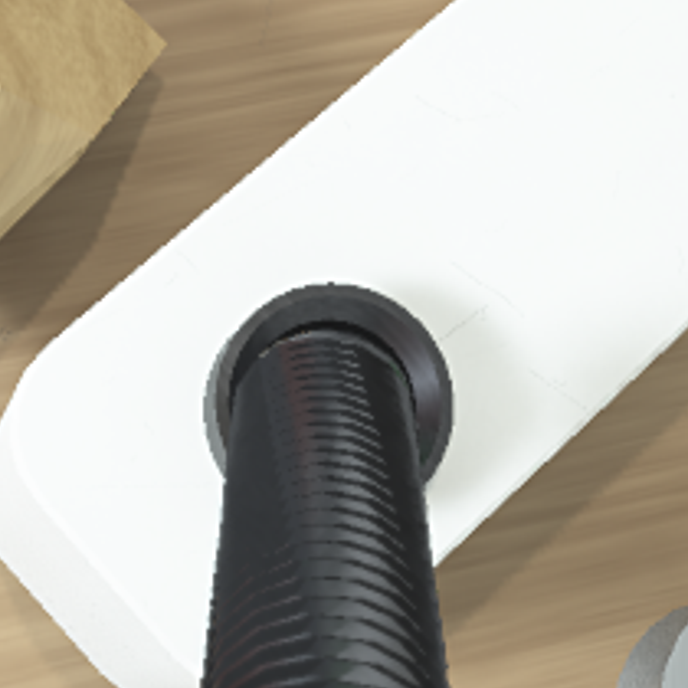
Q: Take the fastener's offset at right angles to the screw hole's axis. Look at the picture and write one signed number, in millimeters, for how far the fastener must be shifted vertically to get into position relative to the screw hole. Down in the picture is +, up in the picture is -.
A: -3.8 mm
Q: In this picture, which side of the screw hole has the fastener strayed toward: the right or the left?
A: It has strayed toward the left.
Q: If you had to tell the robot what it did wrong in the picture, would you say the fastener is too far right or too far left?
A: I'd say it's too far left.
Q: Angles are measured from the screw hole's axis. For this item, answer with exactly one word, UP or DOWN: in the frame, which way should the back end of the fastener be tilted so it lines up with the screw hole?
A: UP
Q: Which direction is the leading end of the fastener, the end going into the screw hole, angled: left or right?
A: right
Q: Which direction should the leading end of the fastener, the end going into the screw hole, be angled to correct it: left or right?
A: left
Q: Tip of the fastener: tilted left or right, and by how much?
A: Right by 10.4°
